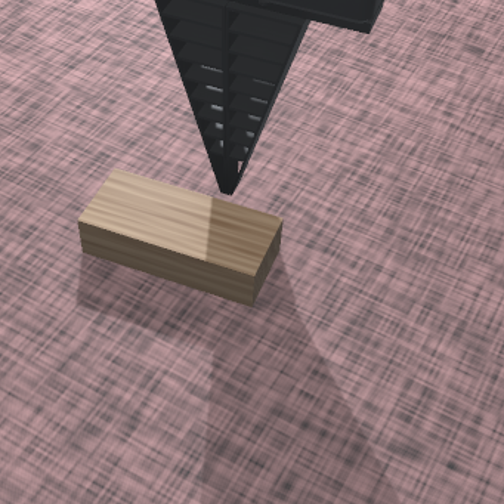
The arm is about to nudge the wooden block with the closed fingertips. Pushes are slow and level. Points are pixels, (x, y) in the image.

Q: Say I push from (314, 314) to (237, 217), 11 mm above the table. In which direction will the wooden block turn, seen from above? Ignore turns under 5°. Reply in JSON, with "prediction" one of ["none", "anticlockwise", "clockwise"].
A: {"prediction": "anticlockwise"}
